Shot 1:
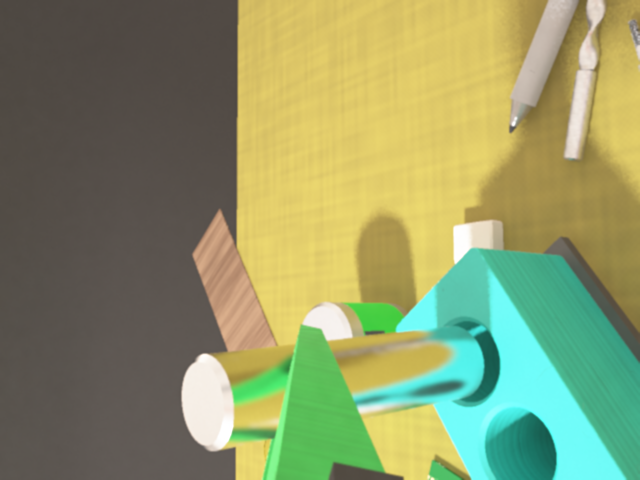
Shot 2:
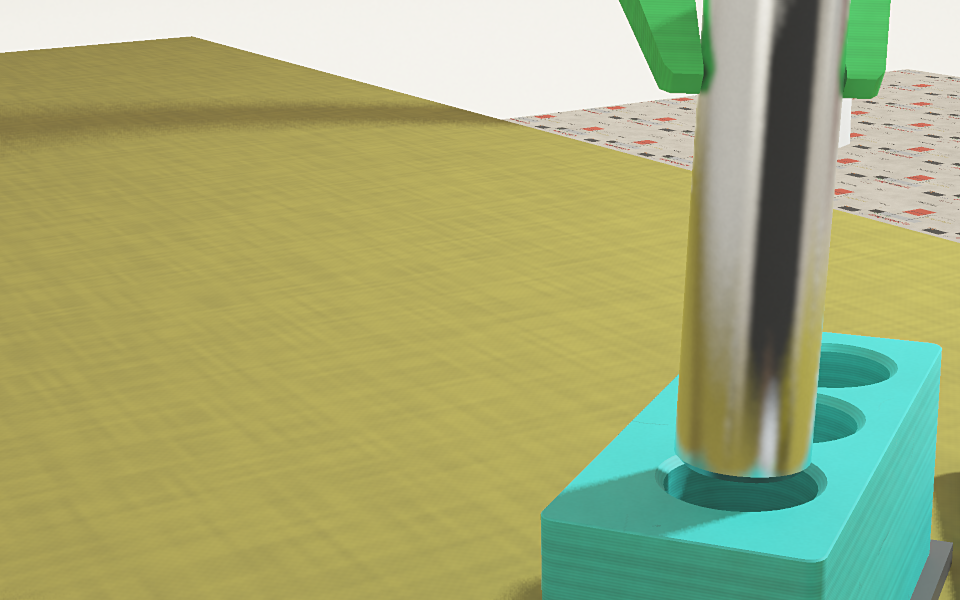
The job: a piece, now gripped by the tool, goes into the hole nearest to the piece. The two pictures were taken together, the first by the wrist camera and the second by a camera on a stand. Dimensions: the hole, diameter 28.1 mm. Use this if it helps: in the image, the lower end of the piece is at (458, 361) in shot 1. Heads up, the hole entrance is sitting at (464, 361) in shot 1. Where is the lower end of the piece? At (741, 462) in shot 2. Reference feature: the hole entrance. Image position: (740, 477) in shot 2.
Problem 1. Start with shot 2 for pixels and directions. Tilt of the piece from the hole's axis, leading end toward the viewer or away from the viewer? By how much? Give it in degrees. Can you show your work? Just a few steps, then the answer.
If it were straight, the piece would be seen about 68° from end-on
It's seen about 71° from end-on
Its tail end leans 71 - 68 = 3° away from the viewer, so its leading end points toward the viewer
So: Toward, 3°
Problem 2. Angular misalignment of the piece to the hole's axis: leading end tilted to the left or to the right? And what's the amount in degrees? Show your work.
Leading end at (741, 462)
50 mm back along its center line: (762, 192)
If it were straight, that would be at (747, 194)
The difference has a component of 14.0 px to the right
At about 5.82 px/mm, that's 14.0 / 5.82 = 2.4 mm
Its tail end leans asin(2.4 / 50) = 3° that way, so its leading end points to the left
So: Left, 3°
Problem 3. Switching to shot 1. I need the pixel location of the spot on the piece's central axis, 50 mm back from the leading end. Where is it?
(349, 379)
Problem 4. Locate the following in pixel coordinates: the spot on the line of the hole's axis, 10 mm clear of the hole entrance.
(445, 362)
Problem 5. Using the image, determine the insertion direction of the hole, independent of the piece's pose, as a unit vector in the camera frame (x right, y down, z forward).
[0.79, 0.07, 0.62]
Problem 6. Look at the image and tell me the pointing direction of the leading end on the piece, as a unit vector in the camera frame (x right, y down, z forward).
[0.77, 0.00, 0.63]
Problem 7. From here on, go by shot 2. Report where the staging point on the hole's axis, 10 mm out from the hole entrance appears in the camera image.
(741, 426)
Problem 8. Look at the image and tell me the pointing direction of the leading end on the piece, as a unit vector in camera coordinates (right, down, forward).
[-0.03, 0.97, 0.23]
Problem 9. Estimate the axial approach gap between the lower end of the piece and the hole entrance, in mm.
3.0 mm
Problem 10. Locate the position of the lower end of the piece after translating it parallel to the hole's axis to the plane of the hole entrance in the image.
(741, 478)
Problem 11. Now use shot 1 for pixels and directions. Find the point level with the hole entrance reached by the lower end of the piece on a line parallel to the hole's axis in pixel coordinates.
(463, 361)
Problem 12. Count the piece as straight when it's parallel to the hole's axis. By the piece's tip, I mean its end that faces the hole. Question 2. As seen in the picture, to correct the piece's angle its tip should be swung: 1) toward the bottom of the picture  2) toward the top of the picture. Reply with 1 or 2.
1
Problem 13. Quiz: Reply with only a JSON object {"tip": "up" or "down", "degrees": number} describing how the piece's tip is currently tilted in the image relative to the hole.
{"tip": "up", "degrees": 4}
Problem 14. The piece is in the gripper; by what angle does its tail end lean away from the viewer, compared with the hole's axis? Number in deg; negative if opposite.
0
